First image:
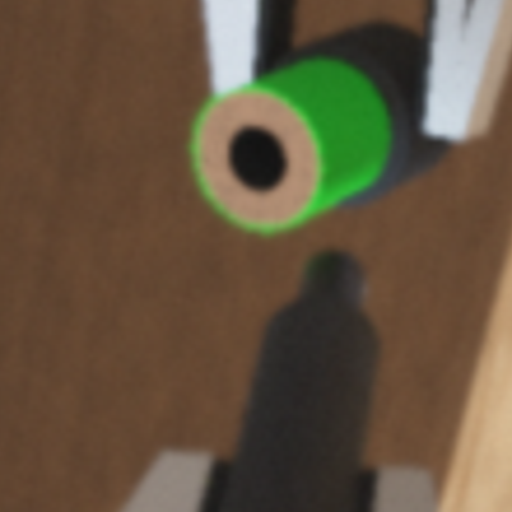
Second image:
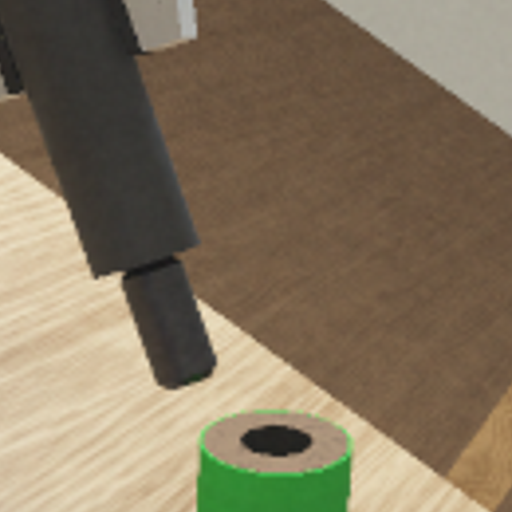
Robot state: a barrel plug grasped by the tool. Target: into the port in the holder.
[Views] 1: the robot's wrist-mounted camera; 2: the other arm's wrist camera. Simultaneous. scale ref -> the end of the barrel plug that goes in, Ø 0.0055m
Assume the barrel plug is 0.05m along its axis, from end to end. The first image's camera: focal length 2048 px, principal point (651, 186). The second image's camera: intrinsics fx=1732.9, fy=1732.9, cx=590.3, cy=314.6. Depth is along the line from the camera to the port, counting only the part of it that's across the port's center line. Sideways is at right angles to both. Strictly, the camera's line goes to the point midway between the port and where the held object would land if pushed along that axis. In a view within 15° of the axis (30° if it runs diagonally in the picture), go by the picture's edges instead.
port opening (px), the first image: (257, 158)
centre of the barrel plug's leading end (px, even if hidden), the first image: (336, 272)
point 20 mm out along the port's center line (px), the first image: (117, 221)
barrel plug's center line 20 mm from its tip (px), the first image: (308, 412)
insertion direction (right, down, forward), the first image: [0.36, -0.25, 0.90]
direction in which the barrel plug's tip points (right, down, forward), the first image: [-0.03, -0.49, 0.87]
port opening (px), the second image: (276, 441)
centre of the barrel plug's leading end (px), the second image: (190, 382)
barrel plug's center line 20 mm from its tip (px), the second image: (111, 160)
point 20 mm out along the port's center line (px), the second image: (288, 209)
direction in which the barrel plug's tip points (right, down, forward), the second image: [0.30, 0.94, 0.15]
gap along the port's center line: 1.0 mm
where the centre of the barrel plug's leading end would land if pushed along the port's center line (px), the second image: (190, 392)
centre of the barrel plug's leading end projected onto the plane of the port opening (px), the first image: (342, 269)

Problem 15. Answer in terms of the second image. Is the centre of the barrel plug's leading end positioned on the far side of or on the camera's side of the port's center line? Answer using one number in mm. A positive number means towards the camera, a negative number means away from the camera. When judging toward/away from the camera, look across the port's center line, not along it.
-9.2

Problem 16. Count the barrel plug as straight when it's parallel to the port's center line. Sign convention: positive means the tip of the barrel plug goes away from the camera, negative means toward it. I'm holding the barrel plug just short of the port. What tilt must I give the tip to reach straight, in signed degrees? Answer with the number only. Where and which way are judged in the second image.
16

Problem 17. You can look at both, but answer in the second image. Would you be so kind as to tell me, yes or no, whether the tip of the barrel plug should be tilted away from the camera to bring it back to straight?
Yes

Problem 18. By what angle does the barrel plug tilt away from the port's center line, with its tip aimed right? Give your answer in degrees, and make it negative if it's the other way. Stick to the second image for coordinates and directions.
21

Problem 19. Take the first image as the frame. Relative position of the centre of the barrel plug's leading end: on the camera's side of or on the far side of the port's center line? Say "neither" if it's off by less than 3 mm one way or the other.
neither

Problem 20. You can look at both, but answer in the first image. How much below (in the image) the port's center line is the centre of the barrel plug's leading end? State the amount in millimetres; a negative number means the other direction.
11.5
